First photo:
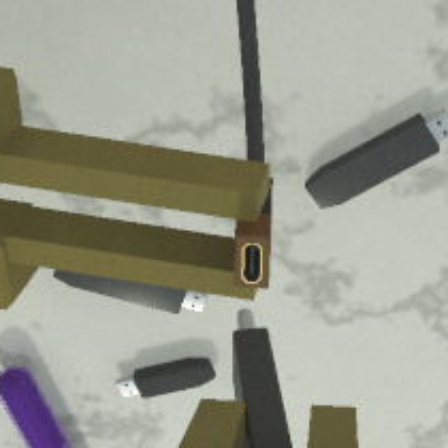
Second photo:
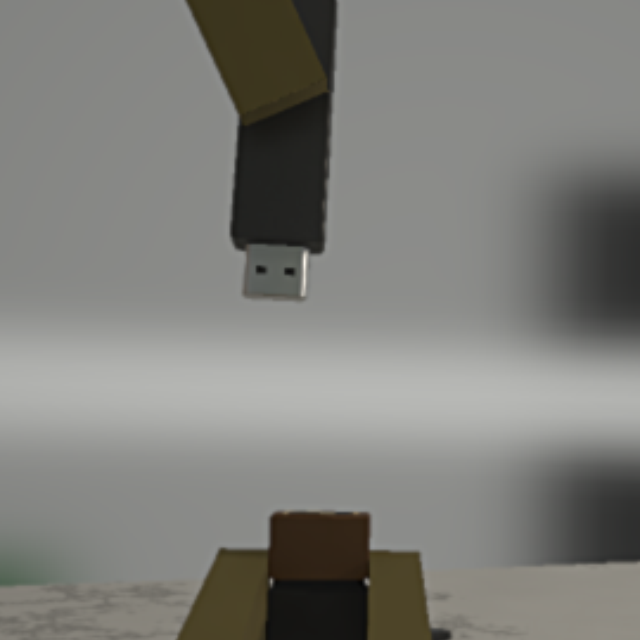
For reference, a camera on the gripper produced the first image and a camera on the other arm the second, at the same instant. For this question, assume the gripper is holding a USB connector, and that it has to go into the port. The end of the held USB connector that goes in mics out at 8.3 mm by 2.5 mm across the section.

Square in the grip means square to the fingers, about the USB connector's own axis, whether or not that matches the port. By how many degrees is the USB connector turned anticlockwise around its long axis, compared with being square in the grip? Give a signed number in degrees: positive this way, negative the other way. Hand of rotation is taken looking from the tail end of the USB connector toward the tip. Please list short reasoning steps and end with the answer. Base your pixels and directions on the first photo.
Across its tip, its midline runs from [237, 327] to [252, 325]
Square in the fingers, that would run from [237, 327] to [252, 325]
So it's rolled about 0°
So: 0
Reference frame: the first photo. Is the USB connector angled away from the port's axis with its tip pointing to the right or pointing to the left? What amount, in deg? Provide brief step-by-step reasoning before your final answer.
Tip at [244, 326]
20 mm back along its center line: [260, 413]
If it were straight, that would be at [239, 412]
The difference has a component of 20.8 px to the right
At about 6.79 px/mm, that's 20.8 / 6.79 = 3.1 mm
Its tail end leans asin(3.1 / 20) = 9° that way, so its tip points to the left
So: 9° left
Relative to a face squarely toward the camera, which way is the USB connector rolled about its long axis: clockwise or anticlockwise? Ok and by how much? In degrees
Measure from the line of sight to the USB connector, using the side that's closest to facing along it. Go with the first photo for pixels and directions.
8° clockwise
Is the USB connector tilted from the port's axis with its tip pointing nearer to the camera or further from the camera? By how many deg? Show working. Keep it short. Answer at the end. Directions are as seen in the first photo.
Tip at [244, 326]
20 mm back along its center line: [260, 413]
If it were straight, that would be at [239, 412]
The difference has a component of 1.3 px further from the camera
At about 4.83 px/mm, that's 1.3 / 4.83 = 0.3 mm
Its tail end leans asin(0.3 / 20) = 1° that way, so its tip points nearer to the camera
So: 1° nearer
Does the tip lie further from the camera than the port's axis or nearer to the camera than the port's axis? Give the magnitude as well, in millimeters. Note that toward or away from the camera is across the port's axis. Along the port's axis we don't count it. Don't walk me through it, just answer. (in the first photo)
6.8 mm nearer
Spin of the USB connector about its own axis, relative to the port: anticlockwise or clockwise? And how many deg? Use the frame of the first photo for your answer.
1° anticlockwise
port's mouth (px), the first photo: [252, 263]
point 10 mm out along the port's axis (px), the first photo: [250, 294]
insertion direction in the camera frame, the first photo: [-0.08, -0.60, 0.80]
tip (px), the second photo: [274, 298]
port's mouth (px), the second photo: [321, 512]
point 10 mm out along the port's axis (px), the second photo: [323, 435]
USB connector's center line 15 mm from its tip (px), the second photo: [281, 188]
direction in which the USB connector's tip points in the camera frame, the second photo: [-0.03, 0.98, -0.20]
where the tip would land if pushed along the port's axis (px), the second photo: [267, 512]
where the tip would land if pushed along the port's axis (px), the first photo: [250, 233]
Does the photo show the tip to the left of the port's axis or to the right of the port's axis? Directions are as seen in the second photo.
left
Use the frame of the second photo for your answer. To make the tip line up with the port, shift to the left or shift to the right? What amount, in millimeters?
6.8 mm right
